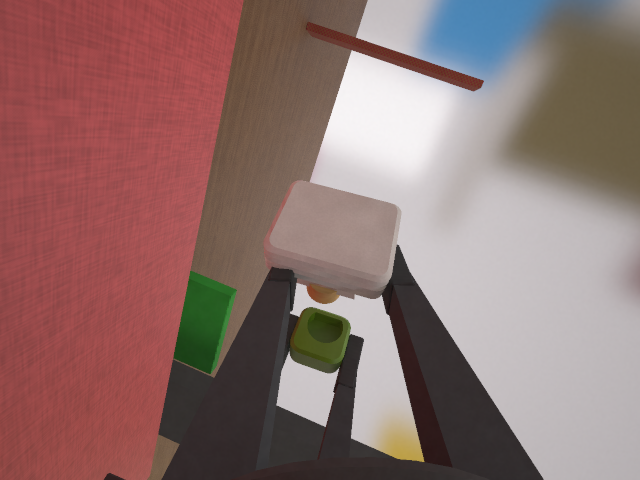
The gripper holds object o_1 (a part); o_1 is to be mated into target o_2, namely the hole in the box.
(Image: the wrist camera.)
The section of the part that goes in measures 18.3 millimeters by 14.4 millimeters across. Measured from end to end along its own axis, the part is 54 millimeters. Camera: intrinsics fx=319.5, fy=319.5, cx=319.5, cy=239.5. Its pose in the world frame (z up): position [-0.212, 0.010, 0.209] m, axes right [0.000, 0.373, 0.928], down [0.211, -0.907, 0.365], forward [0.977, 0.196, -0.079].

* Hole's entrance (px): [325, 325]
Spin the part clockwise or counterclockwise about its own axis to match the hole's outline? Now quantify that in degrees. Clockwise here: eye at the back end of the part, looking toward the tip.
2° clockwise
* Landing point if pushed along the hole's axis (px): [318, 315]
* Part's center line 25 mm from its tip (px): [329, 262]
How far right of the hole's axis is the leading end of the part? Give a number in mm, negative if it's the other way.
-5
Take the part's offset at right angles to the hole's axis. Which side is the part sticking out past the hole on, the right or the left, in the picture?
left
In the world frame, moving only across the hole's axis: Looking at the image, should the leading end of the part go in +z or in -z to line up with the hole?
+z
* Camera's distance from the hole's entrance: 19.2 cm
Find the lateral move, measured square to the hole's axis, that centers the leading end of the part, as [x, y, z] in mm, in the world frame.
[-2.8, -3.8, 5.8]
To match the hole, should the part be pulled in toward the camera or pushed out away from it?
Pulled in
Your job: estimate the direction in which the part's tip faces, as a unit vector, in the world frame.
[0.91, -0.42, 0.08]
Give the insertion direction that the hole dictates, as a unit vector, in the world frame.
[0.86, -0.50, 0.09]
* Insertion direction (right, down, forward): [-0.10, 0.67, 0.74]
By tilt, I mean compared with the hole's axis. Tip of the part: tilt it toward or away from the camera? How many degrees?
Toward, 5°
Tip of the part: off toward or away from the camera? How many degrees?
Away, 5°
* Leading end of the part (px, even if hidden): [323, 288]
